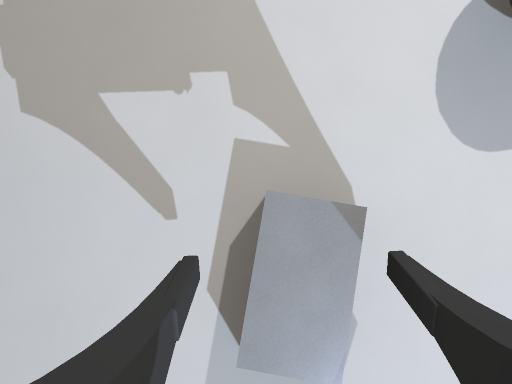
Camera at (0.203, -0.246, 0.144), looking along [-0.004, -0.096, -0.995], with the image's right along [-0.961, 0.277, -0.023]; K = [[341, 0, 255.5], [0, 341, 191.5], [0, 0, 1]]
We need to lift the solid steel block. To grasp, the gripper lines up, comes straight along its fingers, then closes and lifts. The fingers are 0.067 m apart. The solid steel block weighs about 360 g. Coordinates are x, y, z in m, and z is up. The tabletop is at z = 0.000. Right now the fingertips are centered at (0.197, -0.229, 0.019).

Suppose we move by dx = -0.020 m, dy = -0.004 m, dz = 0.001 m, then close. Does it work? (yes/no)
no

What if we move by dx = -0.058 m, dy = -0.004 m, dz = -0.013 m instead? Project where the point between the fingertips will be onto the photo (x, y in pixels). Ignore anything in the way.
(428, 210)
